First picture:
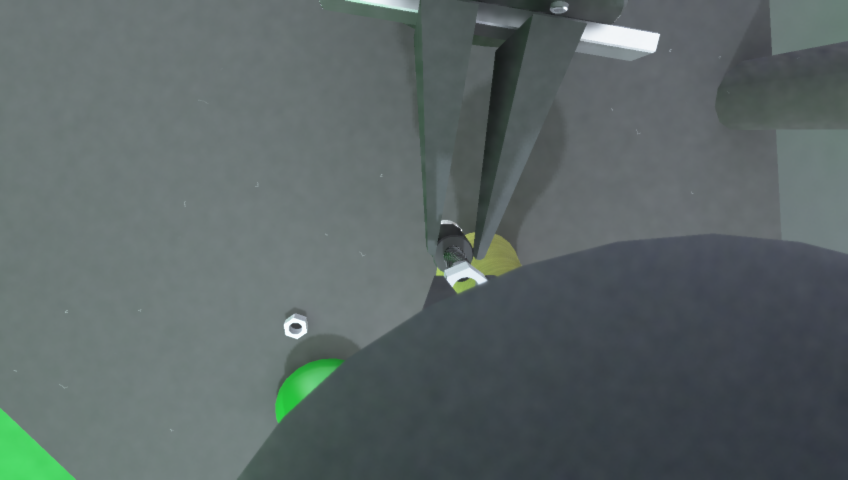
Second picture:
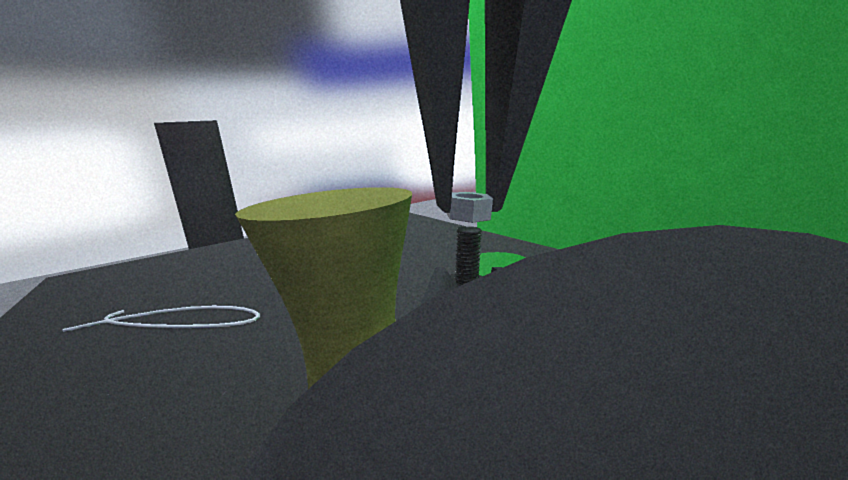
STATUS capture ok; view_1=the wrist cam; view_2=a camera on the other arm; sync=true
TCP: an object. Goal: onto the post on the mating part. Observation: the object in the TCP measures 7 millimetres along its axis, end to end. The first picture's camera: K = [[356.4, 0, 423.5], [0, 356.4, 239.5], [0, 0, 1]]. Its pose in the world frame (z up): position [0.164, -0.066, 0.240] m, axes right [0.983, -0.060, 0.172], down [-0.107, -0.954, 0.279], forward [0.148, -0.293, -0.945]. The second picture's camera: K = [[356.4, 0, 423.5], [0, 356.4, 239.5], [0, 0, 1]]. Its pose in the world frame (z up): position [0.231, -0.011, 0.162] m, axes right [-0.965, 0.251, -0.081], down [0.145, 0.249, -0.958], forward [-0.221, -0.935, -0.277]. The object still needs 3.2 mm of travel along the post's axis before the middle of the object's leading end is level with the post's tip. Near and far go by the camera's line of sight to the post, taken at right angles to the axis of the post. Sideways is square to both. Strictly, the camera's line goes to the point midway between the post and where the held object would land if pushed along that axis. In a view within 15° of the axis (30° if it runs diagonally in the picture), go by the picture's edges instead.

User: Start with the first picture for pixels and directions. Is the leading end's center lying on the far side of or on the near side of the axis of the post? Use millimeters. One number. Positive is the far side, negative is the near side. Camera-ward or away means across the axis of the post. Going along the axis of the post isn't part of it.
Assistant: 2.3
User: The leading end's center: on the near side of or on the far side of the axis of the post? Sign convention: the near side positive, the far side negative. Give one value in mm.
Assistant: -2.3
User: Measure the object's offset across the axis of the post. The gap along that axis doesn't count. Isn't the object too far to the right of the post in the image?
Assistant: No
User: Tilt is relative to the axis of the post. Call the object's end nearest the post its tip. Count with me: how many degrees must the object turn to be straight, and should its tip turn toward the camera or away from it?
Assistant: 2.1 degrees, toward the camera.
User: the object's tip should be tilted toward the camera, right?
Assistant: yes
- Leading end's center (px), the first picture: [462, 282]
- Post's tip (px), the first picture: [461, 271]
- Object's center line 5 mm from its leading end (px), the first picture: [464, 288]
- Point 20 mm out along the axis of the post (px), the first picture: [474, 297]
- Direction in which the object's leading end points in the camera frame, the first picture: [-0.06, -0.24, 0.97]
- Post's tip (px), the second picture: [469, 228]
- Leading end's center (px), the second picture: [467, 217]
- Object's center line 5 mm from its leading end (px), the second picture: [469, 201]
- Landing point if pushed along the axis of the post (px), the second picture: [467, 226]
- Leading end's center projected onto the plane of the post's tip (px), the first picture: [460, 278]
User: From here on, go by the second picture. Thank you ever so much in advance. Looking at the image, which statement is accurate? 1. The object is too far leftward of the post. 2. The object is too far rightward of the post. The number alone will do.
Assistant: 1
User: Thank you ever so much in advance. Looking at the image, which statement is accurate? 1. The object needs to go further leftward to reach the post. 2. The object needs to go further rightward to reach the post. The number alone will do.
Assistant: 2
